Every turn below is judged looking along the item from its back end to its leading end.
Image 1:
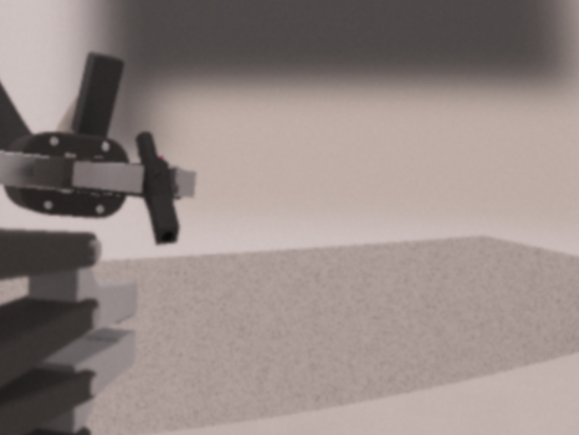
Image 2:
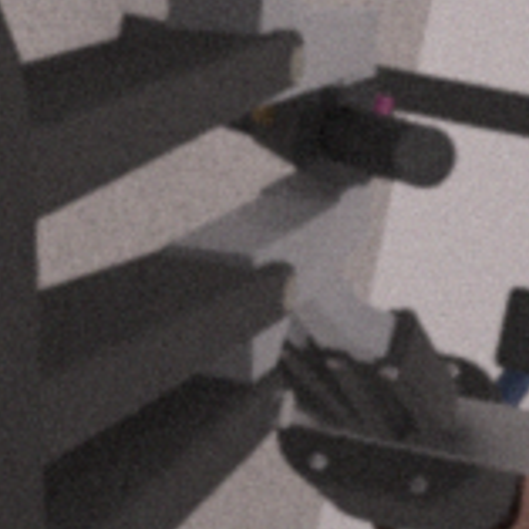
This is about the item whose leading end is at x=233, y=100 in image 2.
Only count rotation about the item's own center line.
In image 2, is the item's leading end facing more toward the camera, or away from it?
away
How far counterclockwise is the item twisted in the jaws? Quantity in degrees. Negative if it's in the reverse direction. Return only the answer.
-18
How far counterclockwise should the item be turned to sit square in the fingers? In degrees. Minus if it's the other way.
18
